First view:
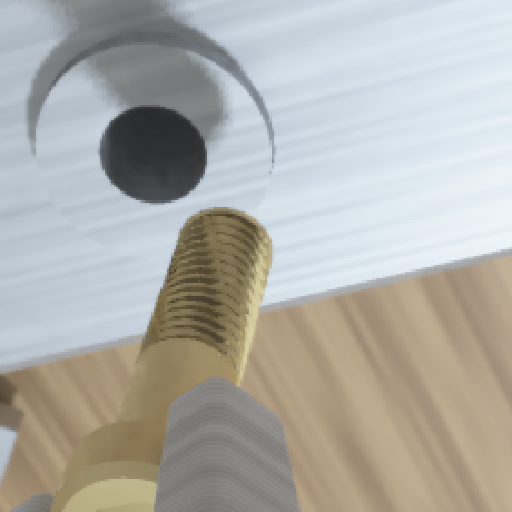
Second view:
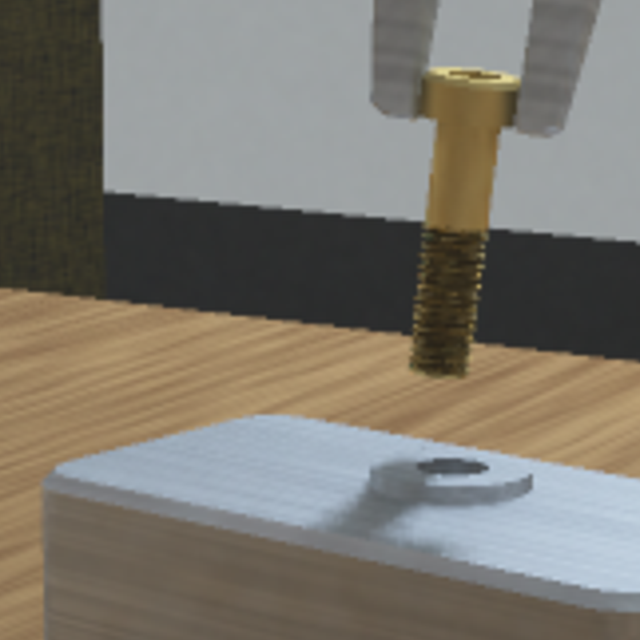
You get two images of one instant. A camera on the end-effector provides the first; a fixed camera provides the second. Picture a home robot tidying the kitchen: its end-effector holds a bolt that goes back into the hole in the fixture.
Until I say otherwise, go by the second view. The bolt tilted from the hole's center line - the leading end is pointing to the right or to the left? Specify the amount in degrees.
5 degrees left
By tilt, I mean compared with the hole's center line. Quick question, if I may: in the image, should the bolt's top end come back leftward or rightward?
It should come back 5° leftward.
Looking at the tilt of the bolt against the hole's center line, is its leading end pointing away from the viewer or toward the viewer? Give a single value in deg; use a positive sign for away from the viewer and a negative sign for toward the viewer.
1
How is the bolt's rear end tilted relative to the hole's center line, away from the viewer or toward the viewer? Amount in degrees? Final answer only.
1 degree toward
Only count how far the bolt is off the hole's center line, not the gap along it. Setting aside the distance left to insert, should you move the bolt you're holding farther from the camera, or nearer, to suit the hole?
Nearer
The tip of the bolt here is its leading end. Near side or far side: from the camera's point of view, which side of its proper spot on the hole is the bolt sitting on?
Far side
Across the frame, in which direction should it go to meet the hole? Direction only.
right
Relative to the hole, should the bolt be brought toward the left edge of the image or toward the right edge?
It should be brought toward the right edge.
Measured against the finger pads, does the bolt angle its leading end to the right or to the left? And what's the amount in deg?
0 degrees
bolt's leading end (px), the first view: [226, 246]
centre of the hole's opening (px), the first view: [153, 155]
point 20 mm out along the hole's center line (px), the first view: [120, 274]
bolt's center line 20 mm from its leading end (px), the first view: [182, 393]
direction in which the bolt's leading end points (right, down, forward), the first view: [0.14, -0.63, 0.76]
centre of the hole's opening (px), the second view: [451, 467]
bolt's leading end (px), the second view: [438, 372]
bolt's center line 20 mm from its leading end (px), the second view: [457, 212]
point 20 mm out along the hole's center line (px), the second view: [456, 305]
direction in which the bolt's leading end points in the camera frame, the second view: [-0.09, 0.92, 0.37]
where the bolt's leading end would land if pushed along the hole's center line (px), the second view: [435, 453]
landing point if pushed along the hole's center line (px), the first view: [237, 187]
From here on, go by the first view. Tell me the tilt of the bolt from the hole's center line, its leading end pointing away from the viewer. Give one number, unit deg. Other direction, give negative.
-4
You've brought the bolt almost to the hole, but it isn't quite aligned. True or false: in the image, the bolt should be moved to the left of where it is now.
True
